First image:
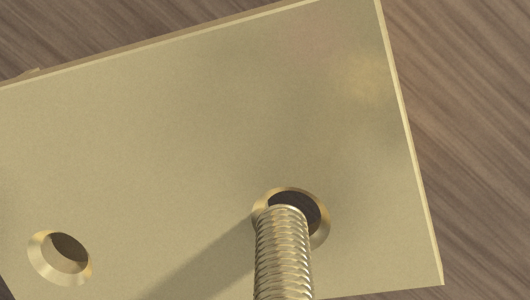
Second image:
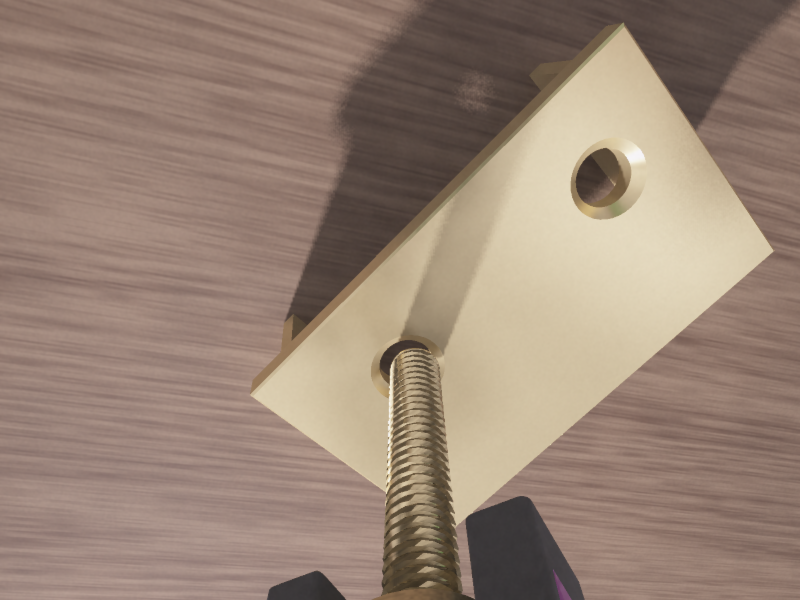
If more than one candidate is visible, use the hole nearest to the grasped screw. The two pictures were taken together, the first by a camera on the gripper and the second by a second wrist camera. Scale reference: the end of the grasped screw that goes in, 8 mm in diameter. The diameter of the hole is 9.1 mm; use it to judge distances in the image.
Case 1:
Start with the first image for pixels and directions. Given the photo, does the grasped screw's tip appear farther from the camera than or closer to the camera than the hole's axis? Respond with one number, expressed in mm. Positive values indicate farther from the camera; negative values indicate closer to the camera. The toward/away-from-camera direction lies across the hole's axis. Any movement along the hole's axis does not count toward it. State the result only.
0.4
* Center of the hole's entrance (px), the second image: (408, 369)

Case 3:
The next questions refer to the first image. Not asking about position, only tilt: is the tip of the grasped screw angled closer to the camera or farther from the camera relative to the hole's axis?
Farther
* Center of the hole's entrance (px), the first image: (290, 221)
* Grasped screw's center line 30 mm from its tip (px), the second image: (419, 518)
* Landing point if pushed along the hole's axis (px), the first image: (282, 221)
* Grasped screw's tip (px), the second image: (415, 367)
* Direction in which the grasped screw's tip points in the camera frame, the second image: [0.01, -0.45, 0.89]
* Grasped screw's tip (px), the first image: (281, 224)

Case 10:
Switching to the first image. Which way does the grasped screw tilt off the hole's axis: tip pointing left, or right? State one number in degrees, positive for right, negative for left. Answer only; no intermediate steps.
-10.2

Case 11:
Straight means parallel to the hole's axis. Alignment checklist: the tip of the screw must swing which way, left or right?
right
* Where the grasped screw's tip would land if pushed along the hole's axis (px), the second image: (414, 365)
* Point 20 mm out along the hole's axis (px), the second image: (434, 443)
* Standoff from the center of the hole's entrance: 0.8 mm

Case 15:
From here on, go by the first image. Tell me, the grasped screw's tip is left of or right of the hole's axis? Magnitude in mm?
Left, 1.1 mm

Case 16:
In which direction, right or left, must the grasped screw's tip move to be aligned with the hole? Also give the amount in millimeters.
Right, 1.1 mm
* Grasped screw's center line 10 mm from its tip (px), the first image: (283, 266)
